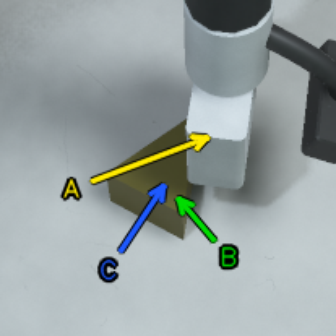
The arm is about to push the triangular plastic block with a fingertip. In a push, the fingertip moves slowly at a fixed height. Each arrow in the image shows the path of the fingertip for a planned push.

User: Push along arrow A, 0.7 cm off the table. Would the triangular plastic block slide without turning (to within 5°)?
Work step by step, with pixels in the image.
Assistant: The push goes from [92, 181] to [206, 138].
In the image, it goes mostly right.
The center of mass is at [164, 179]. Projected to the push's height, it's at [164, 187].
The push's line passes above the center of mass.
Pushing right, above the center of mass, turns it clockwise.
Answer: No
